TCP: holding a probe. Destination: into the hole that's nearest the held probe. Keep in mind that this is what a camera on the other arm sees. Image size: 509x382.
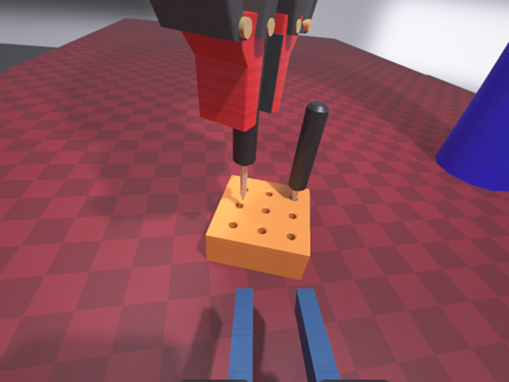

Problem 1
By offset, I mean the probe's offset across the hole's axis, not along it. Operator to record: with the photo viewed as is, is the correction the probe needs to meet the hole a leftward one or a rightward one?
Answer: Leftward
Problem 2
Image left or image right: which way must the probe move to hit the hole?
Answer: Image left
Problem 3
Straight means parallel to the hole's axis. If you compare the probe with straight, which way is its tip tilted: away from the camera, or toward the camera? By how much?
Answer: Away from the camera, 5 degrees
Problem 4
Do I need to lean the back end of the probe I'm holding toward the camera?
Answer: No.
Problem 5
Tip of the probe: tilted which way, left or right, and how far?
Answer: 2° to the right
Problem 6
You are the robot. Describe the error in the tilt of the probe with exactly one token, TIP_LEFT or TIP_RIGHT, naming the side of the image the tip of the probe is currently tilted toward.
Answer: TIP_RIGHT
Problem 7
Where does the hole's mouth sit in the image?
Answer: [239, 204]
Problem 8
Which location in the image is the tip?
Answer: [243, 200]
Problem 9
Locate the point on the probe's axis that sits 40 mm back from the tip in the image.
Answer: [244, 144]
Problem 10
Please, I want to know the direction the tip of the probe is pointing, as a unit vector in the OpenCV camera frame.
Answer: [-0.06, 0.71, 0.70]
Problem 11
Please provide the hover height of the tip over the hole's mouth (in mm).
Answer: 5.2 mm
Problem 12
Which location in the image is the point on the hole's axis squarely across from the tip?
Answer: [239, 198]
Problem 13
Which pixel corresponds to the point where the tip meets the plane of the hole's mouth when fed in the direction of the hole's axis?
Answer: [242, 206]
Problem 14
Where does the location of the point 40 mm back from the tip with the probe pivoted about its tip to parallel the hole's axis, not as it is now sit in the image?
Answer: [248, 141]
